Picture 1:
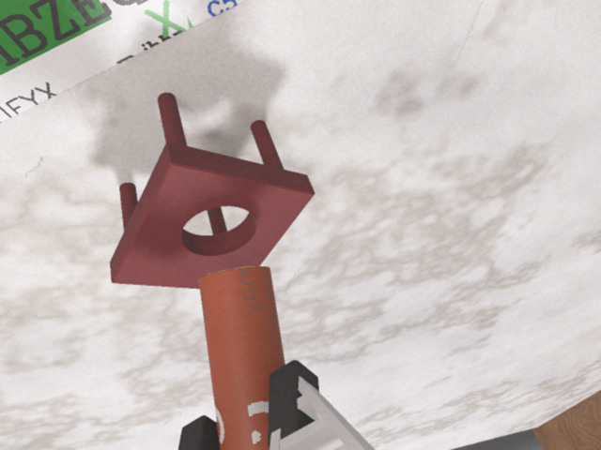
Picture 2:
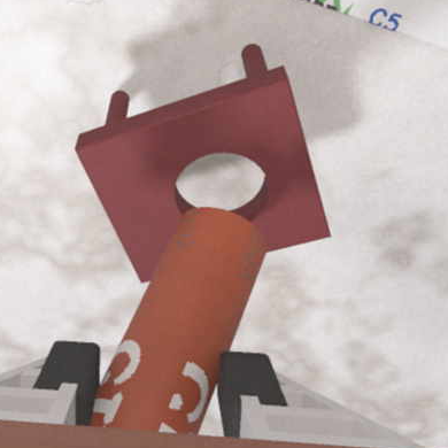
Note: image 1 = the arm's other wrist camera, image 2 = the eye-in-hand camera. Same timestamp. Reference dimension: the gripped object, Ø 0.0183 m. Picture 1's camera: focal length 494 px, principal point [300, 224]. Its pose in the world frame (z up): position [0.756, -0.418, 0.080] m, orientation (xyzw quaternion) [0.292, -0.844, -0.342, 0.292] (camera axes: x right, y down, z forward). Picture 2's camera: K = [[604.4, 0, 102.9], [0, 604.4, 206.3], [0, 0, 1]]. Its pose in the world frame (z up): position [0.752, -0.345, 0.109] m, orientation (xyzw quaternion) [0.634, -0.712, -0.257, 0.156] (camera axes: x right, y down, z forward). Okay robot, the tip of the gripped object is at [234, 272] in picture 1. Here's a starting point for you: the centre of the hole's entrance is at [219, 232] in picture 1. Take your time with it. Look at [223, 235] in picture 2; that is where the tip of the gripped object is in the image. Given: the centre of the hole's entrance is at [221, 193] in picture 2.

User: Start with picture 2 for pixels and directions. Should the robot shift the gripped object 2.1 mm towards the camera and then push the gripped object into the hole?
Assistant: Not yet. Tilt the gripped object's back end 23° right and 16° towards the camera, pivoting on its tip. Then make that move, and push it straight in.
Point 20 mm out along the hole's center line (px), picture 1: [235, 295]
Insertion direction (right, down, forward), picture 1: [-0.29, -0.75, 0.60]
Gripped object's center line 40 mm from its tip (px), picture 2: [144, 416]
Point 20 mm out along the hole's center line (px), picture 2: [226, 250]
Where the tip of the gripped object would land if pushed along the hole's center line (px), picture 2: [219, 201]
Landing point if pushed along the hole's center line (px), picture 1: [224, 235]
